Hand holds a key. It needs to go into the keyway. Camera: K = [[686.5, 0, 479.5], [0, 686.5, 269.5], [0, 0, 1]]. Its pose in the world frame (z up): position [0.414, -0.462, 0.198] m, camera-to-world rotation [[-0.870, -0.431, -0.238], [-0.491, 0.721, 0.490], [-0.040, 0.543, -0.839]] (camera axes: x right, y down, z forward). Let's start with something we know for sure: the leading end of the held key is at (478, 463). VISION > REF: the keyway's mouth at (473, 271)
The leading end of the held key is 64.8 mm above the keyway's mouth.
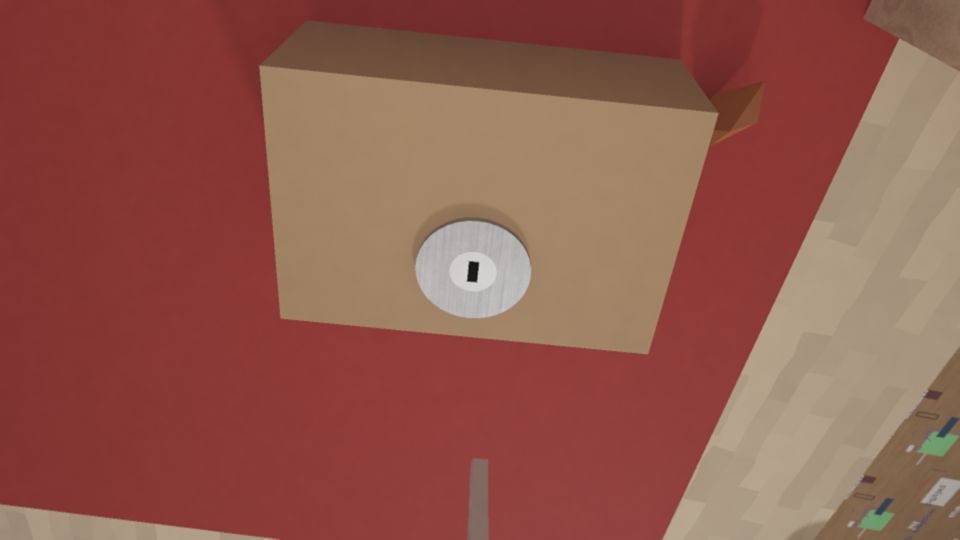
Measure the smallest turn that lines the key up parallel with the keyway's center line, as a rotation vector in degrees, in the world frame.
[-10, -4, 0]
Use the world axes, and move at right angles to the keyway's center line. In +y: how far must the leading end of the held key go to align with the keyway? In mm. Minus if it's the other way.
1.6
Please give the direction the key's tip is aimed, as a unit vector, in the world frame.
[-0.06, 0.18, -0.98]
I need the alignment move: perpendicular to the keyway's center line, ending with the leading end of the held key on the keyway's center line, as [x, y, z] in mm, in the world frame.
[3.9, 1.6, 0.0]
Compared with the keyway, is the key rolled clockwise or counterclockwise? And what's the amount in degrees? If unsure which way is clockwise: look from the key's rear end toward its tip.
Clockwise, 1°
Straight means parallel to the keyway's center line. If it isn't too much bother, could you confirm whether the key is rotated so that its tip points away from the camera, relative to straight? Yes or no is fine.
Yes
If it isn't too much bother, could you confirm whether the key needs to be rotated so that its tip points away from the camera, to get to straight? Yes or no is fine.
No
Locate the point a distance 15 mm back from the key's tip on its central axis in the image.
(477, 520)
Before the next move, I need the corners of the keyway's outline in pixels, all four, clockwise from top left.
(468, 260), (479, 261), (477, 282), (466, 281)
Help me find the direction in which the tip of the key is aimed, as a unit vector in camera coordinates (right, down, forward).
[0.01, -0.38, 0.92]
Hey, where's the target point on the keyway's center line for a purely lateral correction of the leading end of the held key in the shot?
(456, 460)
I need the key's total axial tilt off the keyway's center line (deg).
11°
